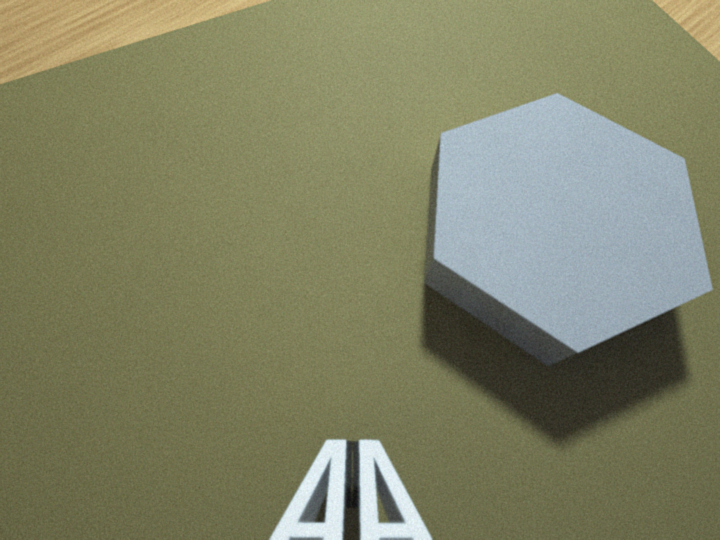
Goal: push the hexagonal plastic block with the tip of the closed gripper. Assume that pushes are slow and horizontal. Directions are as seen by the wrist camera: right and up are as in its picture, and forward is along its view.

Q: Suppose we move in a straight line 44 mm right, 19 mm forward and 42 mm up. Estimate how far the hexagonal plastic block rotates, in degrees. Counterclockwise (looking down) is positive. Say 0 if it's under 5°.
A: 0
